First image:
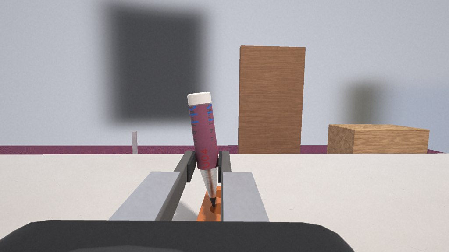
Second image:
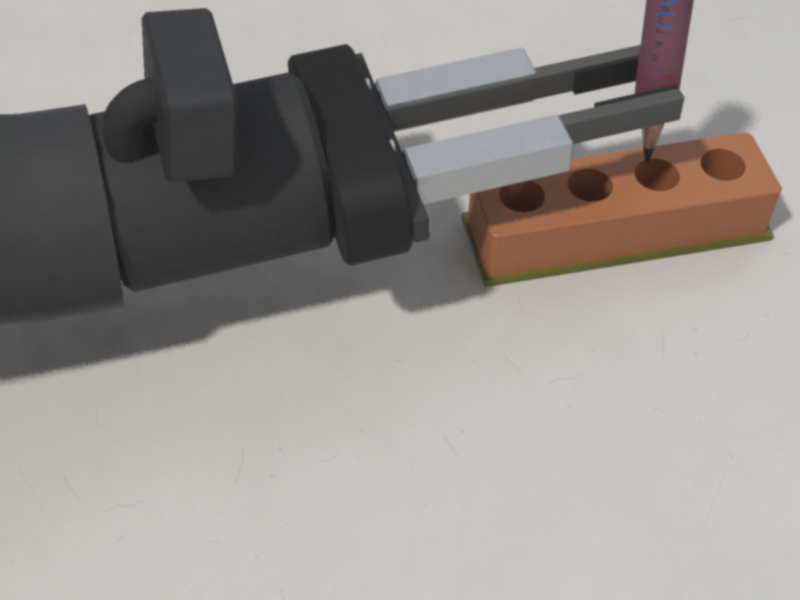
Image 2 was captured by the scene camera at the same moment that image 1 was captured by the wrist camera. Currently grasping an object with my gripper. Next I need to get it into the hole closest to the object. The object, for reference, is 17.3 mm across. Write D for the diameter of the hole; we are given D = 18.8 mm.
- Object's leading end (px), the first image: [213, 206]
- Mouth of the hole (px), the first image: [221, 208]
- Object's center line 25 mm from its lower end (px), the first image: [209, 176]
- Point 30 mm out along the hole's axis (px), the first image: [221, 172]
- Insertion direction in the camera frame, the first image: [-0.01, 0.99, 0.12]
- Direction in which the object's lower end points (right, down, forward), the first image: [0.12, 0.99, 0.12]
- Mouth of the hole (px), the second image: [657, 174]
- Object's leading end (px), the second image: [646, 161]
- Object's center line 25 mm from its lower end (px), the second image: [654, 111]
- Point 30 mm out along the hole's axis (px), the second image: [670, 121]
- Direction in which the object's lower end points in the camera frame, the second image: [0.03, 0.71, 0.70]
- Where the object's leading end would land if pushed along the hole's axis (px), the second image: [645, 166]
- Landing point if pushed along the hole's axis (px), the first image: [213, 210]

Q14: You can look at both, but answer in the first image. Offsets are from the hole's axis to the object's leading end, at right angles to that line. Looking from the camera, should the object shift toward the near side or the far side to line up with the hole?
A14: Far side

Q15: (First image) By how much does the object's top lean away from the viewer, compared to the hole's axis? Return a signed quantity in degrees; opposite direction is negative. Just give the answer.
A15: -0.1

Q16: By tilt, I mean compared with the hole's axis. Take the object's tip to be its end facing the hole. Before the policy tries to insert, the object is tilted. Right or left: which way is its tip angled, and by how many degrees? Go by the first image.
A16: Right, 7.6 degrees

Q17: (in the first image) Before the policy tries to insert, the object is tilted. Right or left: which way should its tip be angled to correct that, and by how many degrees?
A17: Left, 7.6 degrees

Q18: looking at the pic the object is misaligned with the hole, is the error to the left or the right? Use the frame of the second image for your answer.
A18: to the left

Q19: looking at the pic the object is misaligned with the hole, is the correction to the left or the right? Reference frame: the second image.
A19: to the right
